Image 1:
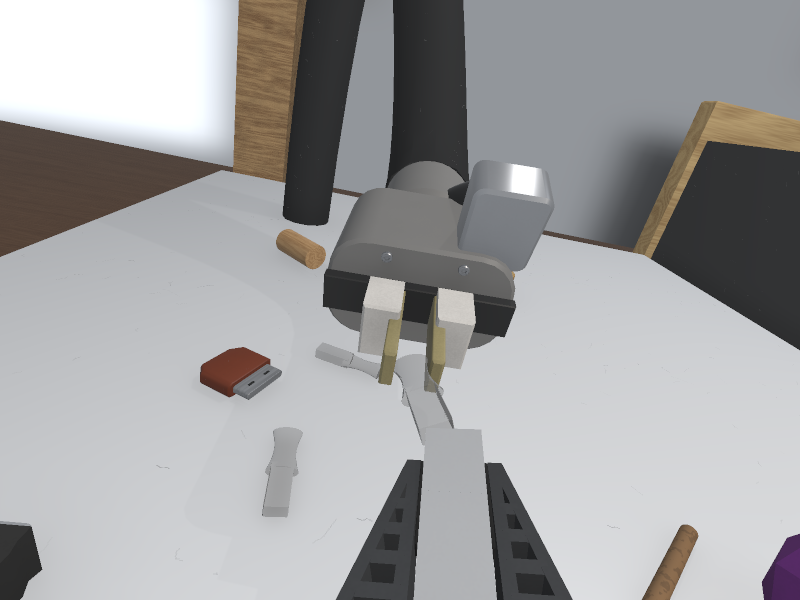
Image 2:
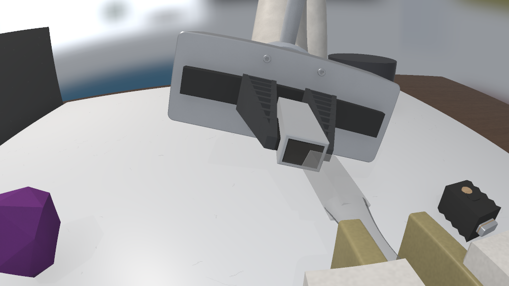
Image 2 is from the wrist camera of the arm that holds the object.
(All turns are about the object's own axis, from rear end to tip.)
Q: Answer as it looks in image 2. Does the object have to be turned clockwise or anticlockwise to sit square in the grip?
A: Anticlockwise

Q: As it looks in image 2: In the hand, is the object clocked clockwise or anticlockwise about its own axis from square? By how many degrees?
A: Clockwise, 22 deg
